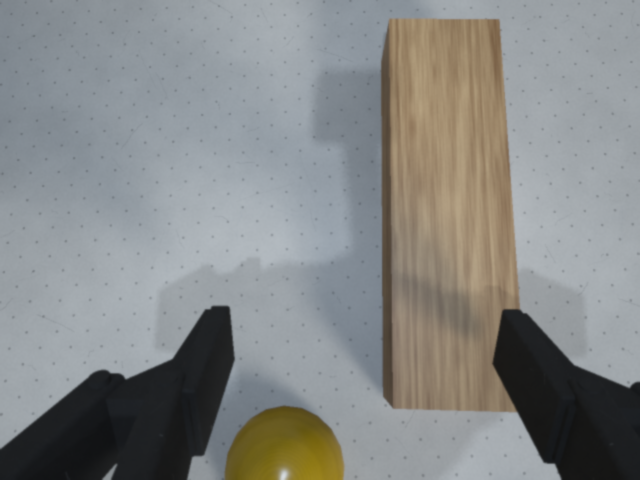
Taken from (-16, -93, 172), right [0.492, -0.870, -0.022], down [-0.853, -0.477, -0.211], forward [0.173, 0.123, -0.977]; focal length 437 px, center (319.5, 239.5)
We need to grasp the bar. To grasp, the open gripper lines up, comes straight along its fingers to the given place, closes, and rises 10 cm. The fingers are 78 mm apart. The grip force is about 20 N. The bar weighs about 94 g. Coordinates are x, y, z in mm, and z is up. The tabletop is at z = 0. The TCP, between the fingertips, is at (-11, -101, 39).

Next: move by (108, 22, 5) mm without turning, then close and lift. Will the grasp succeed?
No.

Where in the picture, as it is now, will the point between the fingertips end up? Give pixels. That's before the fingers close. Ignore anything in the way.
(459, 13)
